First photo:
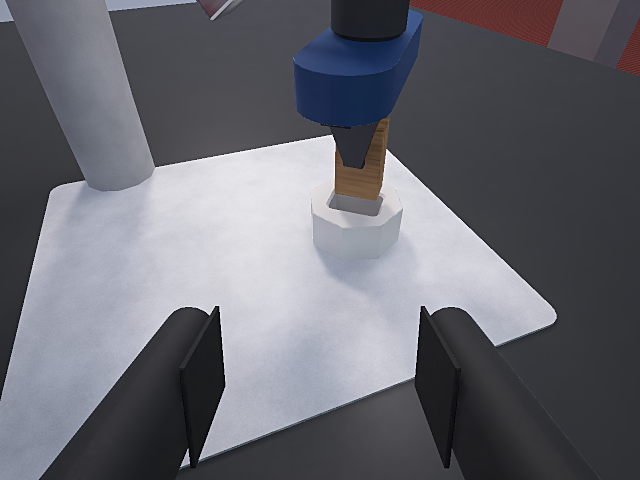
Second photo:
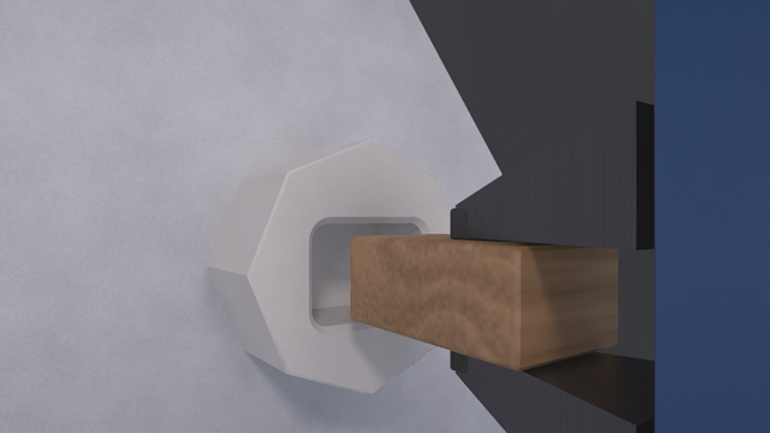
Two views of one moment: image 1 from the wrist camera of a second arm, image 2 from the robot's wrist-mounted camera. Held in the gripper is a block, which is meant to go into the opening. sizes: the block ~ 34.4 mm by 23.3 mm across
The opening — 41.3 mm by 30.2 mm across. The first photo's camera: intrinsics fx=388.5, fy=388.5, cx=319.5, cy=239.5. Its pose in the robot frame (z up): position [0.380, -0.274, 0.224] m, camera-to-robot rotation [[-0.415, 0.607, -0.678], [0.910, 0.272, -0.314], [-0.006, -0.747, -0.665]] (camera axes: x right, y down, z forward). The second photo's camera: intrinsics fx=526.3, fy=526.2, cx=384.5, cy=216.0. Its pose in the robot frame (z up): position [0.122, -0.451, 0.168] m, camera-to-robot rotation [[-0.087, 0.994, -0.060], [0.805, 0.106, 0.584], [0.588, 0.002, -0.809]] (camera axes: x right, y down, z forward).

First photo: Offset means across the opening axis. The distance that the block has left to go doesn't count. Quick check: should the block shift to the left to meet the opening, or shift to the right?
It should shift to the left.

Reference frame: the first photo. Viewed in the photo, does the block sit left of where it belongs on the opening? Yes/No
No
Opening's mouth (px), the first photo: (356, 200)
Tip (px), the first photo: (358, 189)
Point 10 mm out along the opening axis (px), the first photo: (357, 190)
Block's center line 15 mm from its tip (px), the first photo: (359, 173)
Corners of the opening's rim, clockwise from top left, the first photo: (337, 186), (384, 194), (377, 215), (327, 206)
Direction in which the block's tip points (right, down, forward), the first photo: [0.01, 0.75, 0.67]
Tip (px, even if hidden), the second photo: (398, 274)
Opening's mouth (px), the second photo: (374, 272)
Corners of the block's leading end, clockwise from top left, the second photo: (351, 238), (440, 236), (440, 305), (351, 317)
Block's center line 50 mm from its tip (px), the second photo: (538, 296)
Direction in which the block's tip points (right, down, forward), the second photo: [-0.59, -0.01, 0.81]
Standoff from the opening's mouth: 11 mm
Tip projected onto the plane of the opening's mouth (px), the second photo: (377, 271)
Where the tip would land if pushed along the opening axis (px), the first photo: (357, 200)

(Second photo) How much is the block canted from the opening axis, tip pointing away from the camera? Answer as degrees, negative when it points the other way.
0.1
